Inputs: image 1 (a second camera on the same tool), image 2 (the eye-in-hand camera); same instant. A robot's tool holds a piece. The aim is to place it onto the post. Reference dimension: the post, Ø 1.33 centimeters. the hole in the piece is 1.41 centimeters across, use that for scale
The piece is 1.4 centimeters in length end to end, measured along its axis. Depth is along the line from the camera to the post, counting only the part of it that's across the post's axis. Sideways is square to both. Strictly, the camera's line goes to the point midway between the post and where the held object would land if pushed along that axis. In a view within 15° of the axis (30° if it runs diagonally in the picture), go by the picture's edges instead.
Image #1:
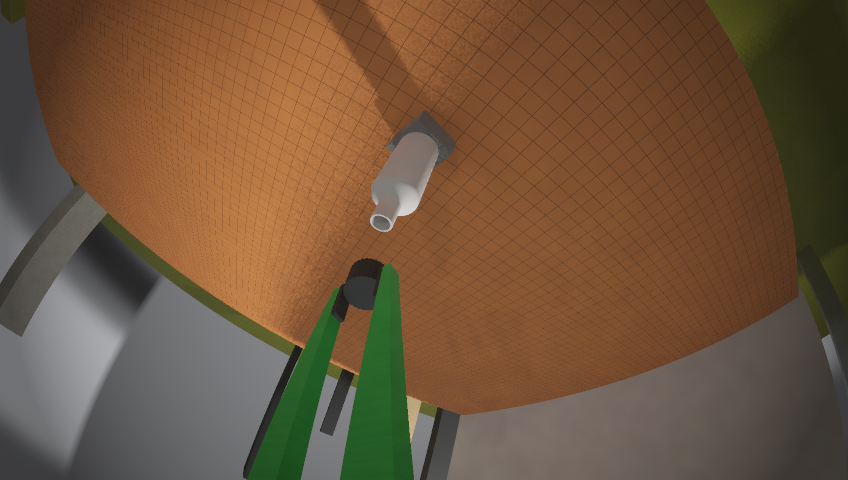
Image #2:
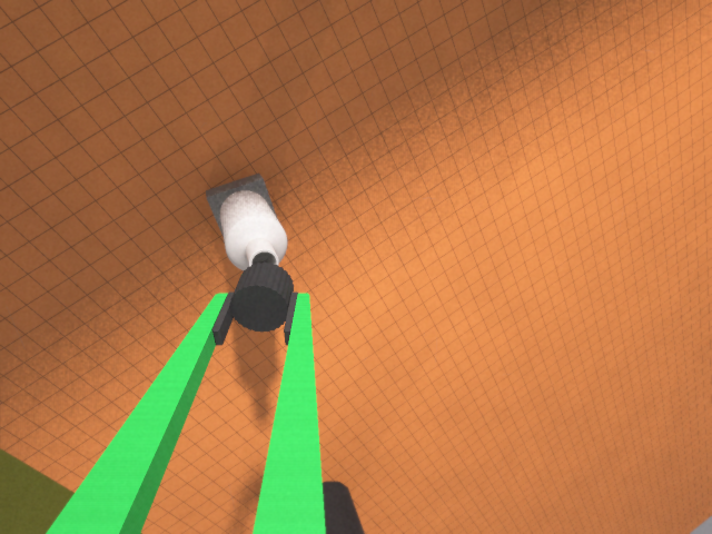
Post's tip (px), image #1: (380, 223)
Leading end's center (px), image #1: (369, 275)
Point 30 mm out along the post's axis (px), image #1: (361, 263)
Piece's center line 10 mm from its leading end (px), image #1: (366, 288)
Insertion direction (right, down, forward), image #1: [0.22, -0.72, 0.66]
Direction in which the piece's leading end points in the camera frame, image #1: [0.00, -0.51, 0.86]
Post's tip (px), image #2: (264, 263)
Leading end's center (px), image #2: (266, 285)
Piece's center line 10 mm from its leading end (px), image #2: (261, 301)
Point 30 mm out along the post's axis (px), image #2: (275, 292)
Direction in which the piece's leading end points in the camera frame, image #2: [0.00, -0.51, 0.86]
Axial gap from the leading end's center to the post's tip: 34 mm
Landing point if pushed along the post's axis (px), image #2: (255, 253)
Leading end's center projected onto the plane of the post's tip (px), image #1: (390, 228)
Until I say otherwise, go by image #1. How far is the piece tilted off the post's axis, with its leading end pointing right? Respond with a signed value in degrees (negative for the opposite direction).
-5
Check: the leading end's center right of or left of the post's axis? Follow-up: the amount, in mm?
6 mm right
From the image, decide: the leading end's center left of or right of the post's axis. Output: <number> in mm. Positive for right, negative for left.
6
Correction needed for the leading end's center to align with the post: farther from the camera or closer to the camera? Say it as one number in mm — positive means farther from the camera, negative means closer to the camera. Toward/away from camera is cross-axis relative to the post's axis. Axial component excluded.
0
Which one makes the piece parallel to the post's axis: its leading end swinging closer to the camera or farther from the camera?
Closer
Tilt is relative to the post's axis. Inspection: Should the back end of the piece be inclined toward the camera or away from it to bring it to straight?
The back end should be inclined 20° away from the camera.
